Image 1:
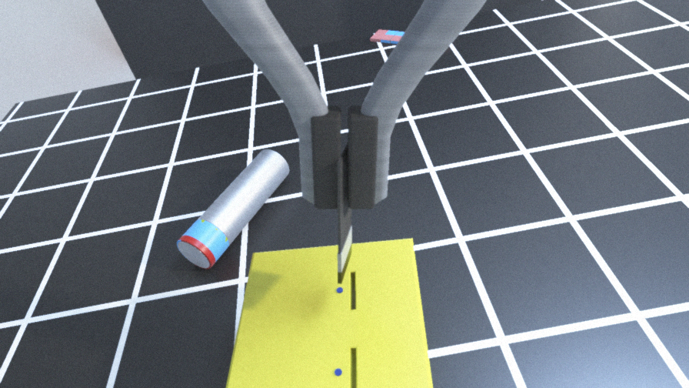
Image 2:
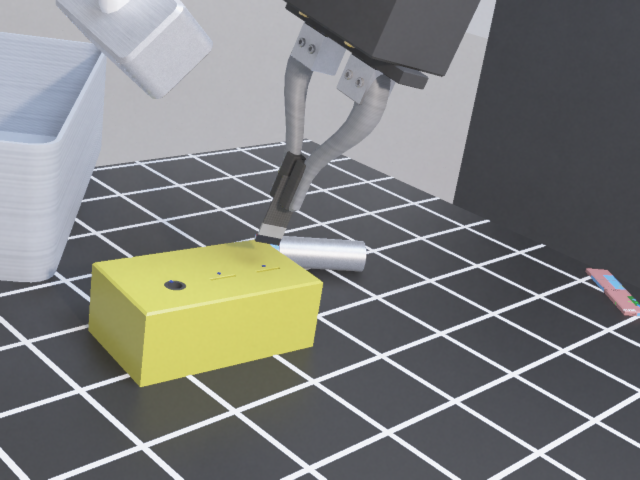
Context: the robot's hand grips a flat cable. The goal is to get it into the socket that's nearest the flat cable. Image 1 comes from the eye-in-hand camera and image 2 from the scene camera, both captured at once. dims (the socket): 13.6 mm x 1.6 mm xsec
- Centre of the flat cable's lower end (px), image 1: [344, 267]
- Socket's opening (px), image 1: [352, 289]
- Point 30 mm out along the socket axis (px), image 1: [337, 222]
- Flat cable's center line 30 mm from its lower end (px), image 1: [344, 172]
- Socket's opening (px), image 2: [268, 269]
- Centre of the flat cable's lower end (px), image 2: [266, 243]
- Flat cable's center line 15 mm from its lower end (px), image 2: [278, 216]
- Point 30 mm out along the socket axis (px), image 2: [275, 212]
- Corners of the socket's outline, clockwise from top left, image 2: [255, 270], [278, 267], [280, 268], [257, 272]
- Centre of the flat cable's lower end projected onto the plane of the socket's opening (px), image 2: [263, 270]
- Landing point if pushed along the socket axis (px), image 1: [351, 297]
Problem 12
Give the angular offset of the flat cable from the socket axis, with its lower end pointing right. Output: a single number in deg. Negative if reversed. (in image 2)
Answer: -14.5
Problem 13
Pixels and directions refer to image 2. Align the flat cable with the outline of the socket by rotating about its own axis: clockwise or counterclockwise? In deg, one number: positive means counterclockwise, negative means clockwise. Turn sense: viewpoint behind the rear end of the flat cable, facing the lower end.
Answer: 11.2
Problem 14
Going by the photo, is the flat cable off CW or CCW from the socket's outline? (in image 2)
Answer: It's off 11.2° CW.
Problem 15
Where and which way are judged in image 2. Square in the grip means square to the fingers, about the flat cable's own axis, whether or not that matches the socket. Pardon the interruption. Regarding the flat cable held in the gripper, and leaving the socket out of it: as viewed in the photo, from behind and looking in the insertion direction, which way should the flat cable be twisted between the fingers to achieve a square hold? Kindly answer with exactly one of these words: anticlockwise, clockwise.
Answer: anticlockwise
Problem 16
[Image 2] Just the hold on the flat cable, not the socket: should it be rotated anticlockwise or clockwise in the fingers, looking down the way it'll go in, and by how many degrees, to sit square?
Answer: Anticlockwise, 12.5°
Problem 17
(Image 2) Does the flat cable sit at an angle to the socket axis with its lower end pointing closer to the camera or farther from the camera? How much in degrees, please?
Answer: Closer, 0.5 degrees
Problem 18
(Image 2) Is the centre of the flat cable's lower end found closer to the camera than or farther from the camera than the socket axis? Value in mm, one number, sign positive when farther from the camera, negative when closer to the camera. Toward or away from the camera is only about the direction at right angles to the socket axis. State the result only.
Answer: -1.5
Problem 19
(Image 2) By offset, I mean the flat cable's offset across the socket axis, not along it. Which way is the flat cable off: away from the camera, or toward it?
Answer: toward
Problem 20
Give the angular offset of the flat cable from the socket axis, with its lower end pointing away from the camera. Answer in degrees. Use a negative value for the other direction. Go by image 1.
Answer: -10.2
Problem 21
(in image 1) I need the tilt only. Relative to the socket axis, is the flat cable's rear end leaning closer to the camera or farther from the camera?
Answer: Farther
